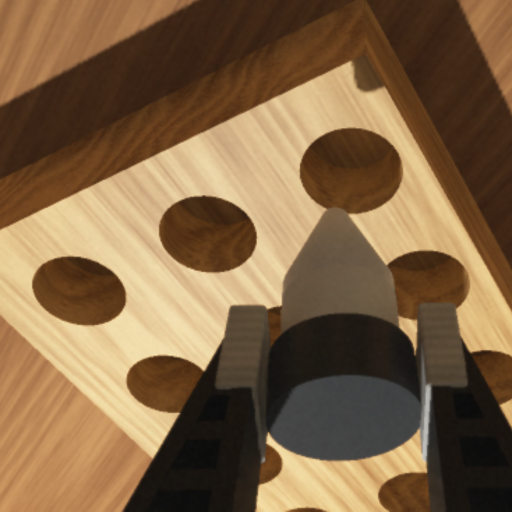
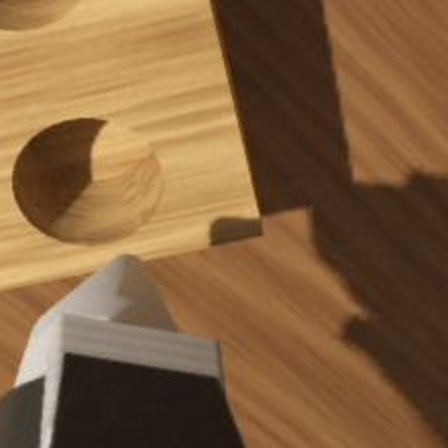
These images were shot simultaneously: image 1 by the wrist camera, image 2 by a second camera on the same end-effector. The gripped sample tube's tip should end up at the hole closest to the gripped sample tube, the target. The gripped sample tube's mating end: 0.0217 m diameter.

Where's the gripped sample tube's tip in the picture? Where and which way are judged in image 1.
(334, 216)
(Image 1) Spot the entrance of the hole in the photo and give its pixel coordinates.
(351, 172)
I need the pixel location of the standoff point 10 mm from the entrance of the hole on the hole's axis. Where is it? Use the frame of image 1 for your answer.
(351, 196)
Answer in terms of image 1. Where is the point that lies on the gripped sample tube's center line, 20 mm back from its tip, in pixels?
(338, 288)
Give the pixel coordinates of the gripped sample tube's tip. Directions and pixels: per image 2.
(127, 268)
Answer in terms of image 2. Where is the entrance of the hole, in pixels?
(87, 184)
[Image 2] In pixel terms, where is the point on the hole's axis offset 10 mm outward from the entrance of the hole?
(86, 218)
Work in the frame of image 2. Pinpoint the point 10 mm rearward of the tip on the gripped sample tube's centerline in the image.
(118, 312)
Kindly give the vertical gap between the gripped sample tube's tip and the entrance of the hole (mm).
25.9 mm
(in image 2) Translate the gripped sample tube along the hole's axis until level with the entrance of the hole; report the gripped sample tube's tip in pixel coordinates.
(126, 174)
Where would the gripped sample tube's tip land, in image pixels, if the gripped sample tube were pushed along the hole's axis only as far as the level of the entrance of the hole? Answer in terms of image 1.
(336, 152)
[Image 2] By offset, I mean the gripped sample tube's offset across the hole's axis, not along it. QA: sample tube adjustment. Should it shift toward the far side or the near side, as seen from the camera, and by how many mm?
Far side, 2.1 mm
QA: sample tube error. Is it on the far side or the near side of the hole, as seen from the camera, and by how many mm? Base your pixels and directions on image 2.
Near side, 2.1 mm
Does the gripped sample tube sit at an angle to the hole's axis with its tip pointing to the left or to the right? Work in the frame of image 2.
Right
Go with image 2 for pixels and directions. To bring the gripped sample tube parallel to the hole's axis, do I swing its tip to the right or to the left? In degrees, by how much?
Left, 8.0 degrees
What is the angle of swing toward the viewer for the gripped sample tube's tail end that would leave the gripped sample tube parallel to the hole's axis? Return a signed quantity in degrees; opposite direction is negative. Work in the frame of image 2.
+1.3
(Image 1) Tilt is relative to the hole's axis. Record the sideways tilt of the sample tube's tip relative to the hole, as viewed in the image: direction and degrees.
Left, 3.1°
